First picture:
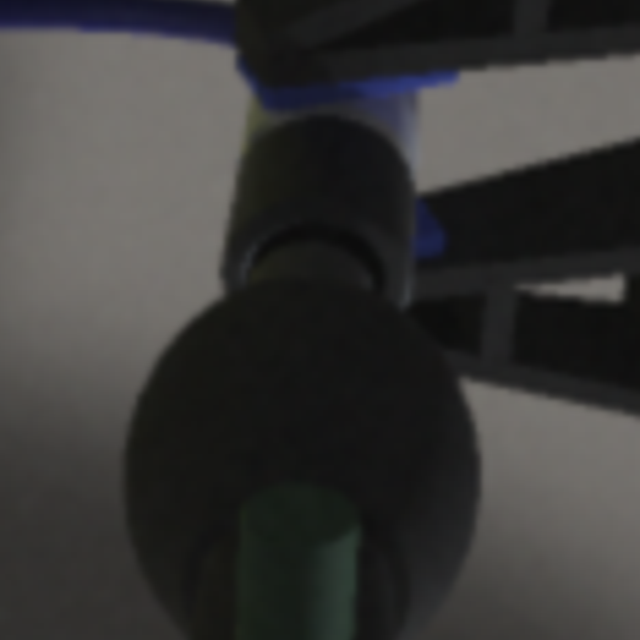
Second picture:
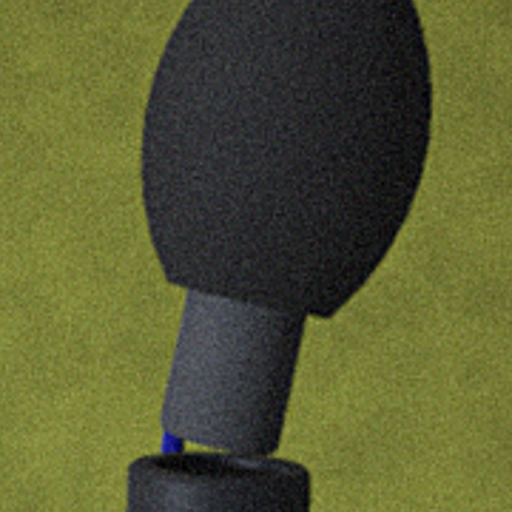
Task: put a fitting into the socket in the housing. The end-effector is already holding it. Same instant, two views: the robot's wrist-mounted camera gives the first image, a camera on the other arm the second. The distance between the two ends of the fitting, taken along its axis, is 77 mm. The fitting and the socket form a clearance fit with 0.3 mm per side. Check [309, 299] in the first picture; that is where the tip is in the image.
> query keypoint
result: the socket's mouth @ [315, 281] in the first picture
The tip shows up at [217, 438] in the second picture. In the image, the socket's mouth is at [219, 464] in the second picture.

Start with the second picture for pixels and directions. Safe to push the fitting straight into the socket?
Not yet. Tilt the fitting's rear end 10° left and 2° to the far side, pivoting on its tip. Then guide it straight in.
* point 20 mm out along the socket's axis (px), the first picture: [293, 480]
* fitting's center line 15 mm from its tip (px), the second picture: [263, 229]
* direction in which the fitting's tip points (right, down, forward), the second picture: [-0.21, 0.98, -0.01]
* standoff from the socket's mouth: 1.7 mm
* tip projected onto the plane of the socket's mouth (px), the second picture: [217, 463]
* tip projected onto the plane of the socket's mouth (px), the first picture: [311, 283]
